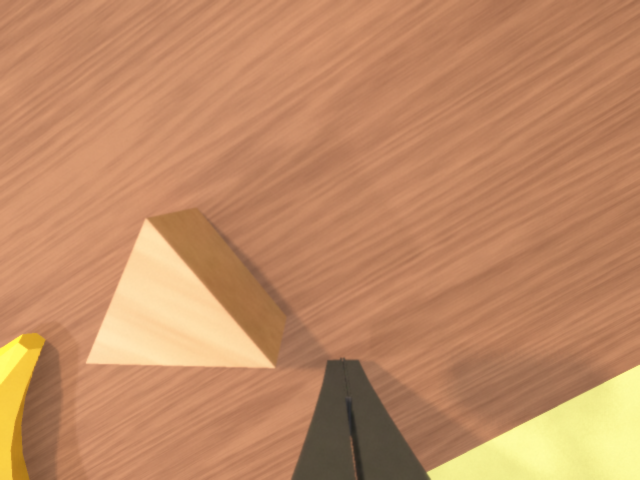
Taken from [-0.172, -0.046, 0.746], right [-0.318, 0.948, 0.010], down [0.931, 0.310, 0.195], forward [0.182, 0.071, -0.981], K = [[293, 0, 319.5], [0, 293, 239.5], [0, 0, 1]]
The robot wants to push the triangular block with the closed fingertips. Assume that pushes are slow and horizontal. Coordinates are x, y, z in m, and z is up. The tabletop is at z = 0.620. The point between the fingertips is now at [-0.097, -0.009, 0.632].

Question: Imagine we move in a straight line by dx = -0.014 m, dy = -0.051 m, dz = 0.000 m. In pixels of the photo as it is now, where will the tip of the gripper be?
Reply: [237, 311]

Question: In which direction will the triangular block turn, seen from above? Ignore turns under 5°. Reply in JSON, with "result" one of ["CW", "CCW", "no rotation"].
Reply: {"result": "CCW"}

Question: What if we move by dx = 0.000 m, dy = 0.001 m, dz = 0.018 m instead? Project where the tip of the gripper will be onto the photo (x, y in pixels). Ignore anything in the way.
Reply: [349, 406]

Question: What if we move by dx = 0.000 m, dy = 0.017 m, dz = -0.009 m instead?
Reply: [375, 372]

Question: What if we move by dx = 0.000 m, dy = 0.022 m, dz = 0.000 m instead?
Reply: [390, 388]

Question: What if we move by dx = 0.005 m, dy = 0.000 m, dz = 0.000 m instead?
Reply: [338, 383]
